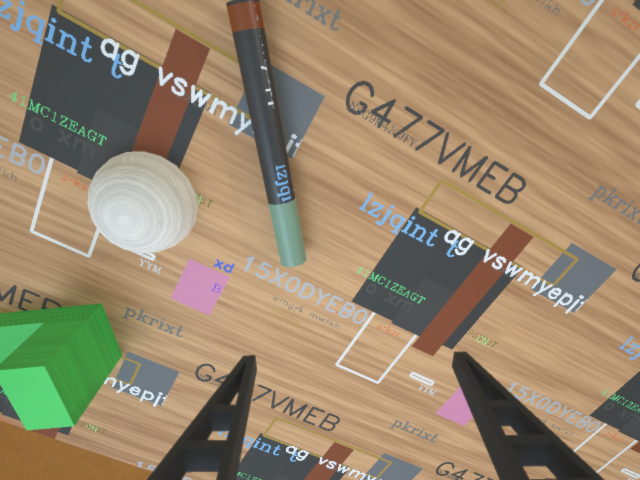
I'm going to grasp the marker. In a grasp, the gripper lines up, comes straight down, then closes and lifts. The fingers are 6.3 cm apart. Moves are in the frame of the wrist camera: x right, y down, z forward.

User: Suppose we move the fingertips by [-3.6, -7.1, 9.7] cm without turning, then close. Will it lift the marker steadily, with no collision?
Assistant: Yes

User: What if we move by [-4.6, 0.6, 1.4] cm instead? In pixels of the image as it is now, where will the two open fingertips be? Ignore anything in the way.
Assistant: [135, 365] and [311, 362]

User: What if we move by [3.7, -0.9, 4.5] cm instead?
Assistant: [359, 308] and [504, 306]
